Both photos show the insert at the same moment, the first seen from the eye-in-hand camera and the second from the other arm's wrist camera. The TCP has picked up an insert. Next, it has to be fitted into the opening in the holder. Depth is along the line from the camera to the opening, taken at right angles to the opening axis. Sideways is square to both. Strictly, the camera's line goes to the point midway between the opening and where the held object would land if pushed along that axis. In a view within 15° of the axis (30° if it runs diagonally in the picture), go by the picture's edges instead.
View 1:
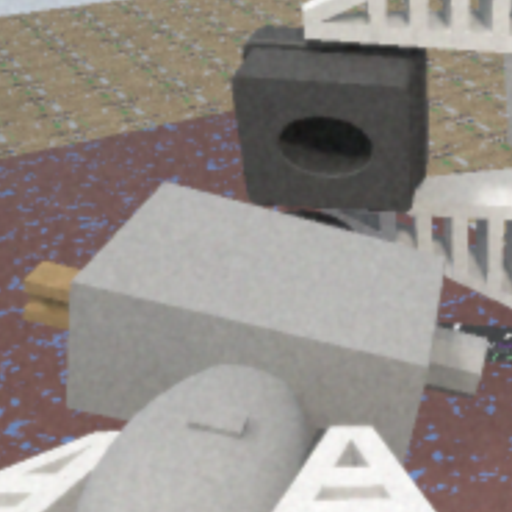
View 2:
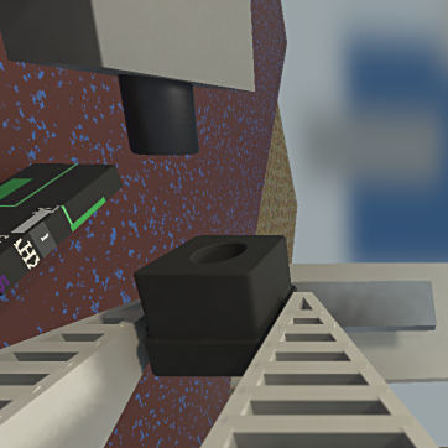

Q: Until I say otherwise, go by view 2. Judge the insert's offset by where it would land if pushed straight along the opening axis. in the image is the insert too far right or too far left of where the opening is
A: too far left

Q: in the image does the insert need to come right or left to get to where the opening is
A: right

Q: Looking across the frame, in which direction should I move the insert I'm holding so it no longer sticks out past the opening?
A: To the right.

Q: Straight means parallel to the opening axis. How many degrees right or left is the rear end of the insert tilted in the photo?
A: 4° right.
